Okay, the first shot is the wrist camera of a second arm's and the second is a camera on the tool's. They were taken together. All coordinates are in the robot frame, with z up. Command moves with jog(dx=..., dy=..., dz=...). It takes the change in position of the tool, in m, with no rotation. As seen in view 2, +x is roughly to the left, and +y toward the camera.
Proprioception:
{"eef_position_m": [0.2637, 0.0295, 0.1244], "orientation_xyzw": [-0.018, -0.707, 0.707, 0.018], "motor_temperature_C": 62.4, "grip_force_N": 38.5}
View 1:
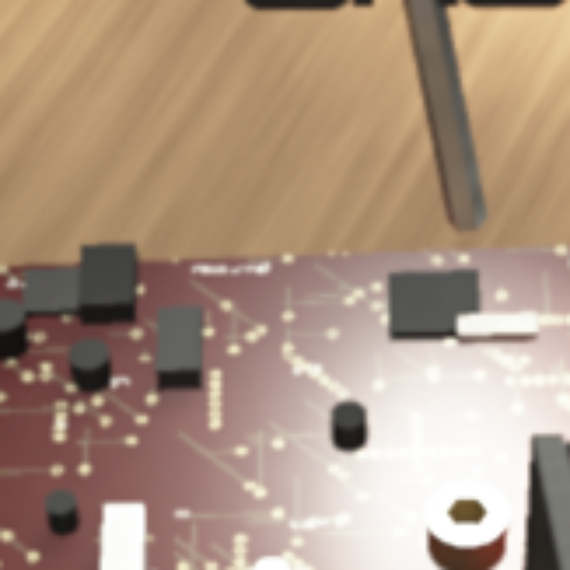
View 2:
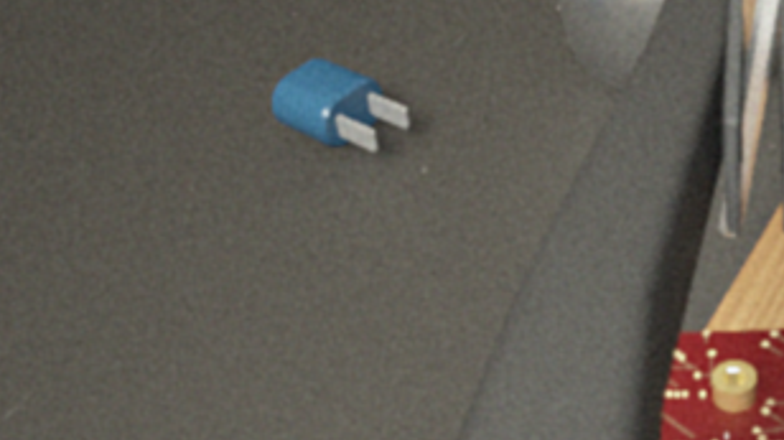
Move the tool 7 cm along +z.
jog(dx=0.0000, dy=0.0000, dz=0.0700)
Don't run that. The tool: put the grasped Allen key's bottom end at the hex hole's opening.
jog(dx=-0.0001, dy=-0.0025, dz=-0.0415)
